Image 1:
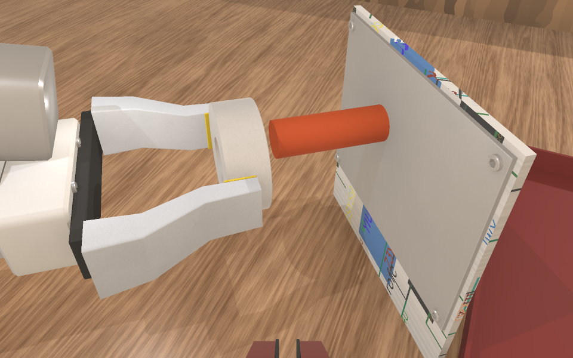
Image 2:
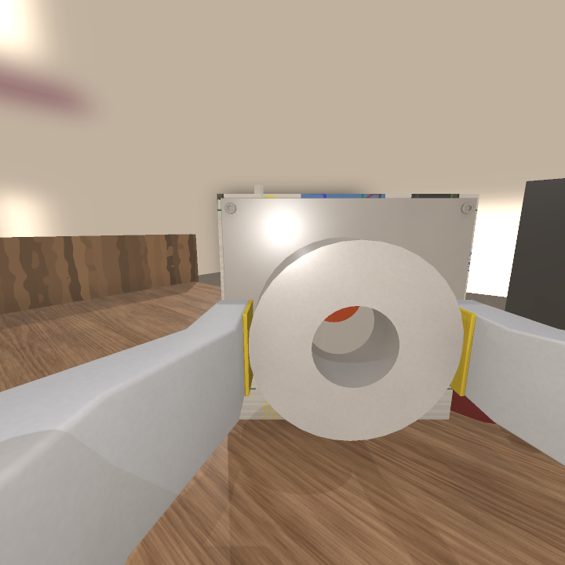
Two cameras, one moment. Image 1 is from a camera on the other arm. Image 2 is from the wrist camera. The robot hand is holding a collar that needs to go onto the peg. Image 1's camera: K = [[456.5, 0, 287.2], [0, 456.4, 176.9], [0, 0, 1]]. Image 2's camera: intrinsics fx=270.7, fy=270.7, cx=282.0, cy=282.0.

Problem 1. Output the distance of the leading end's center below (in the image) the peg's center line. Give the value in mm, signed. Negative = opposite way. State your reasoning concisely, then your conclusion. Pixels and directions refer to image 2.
Leading end at [339, 322], peg at [334, 296]
Gap along the axis ≈ 8.1 mm
Pushed straight on, it lands at [335, 314]
Its miss has a component of 18.3 px down in the image
Scale that way ≈ 2.63 px/mm
Offset = 18.3 / 2.63 = 7.0 mm
Answer: 7.0

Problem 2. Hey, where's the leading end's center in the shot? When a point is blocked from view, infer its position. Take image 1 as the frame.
[258, 153]

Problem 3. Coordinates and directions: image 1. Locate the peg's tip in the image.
[273, 139]

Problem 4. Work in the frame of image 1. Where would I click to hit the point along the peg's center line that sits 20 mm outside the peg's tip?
[234, 145]

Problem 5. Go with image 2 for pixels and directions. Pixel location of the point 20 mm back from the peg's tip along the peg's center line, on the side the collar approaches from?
[347, 313]

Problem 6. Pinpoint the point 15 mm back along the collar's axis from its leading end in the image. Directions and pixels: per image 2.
[350, 340]

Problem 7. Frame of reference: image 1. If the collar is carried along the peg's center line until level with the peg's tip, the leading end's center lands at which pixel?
[273, 151]

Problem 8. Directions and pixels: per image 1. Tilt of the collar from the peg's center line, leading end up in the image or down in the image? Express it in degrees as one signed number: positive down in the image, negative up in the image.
0
